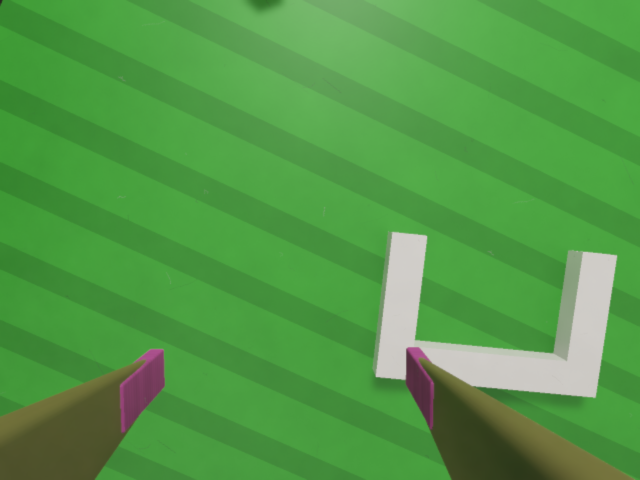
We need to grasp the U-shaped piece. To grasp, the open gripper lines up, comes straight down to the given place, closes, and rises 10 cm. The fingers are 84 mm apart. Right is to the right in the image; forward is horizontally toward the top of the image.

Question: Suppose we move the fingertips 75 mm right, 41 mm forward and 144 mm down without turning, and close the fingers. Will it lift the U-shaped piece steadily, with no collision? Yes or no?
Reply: Yes

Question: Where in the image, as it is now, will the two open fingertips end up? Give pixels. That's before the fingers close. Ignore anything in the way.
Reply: (344, 233) and (456, 233)

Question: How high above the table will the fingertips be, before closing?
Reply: 4 mm
